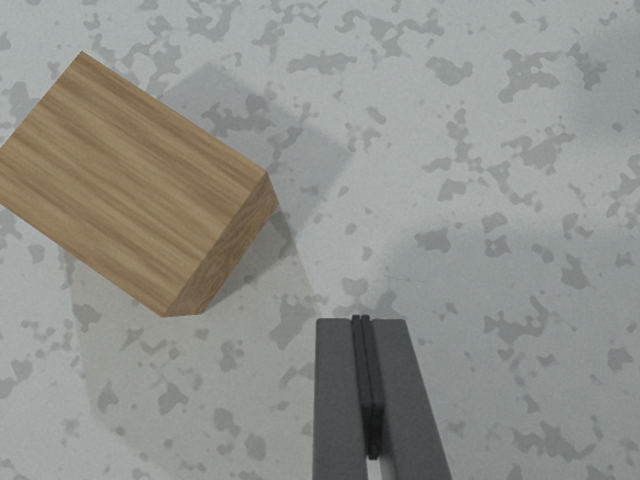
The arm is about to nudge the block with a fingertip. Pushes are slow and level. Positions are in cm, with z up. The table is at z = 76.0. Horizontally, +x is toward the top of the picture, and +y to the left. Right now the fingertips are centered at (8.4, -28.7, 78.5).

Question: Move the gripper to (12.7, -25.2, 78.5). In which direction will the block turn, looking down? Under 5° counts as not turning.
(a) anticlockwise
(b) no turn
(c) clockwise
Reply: a

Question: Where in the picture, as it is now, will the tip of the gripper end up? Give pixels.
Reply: (218, 171)
